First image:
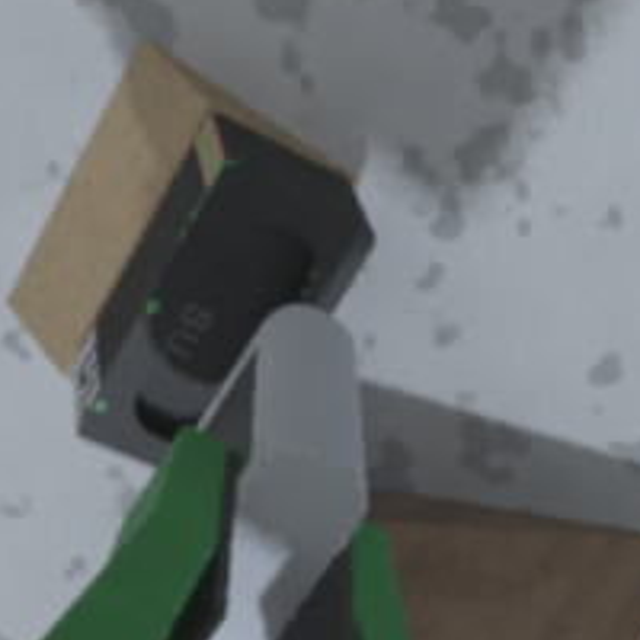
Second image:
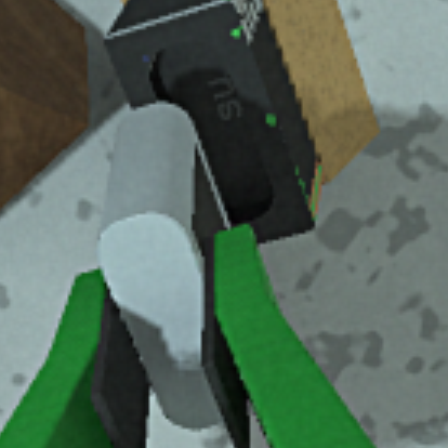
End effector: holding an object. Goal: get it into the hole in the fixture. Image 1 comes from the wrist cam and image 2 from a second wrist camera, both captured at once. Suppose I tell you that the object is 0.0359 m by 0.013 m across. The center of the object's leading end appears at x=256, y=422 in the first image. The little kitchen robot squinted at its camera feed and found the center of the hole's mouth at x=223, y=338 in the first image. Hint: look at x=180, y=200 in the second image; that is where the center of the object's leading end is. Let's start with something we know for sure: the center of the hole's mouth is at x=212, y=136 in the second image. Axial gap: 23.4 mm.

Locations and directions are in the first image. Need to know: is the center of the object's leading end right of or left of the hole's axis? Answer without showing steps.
Right
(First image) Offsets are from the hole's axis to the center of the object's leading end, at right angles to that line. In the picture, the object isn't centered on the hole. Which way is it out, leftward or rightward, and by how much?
Rightward, 1.7 mm
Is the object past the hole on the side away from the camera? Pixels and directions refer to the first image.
Yes
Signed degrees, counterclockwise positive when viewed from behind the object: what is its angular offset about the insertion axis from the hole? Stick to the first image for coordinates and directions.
-2
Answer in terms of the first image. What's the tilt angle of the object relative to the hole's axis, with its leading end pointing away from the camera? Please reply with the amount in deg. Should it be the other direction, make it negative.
+6
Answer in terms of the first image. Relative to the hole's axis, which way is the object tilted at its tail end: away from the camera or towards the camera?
Towards
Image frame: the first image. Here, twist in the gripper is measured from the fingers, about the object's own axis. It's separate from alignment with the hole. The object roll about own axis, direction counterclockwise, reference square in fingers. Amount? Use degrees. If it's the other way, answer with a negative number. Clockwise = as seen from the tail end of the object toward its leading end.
0
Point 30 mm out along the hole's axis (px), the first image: x=248, y=442
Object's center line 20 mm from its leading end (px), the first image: x=252, y=492
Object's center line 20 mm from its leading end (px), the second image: x=177, y=255
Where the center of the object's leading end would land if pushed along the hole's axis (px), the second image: x=202, y=140
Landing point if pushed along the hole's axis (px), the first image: x=236, y=343
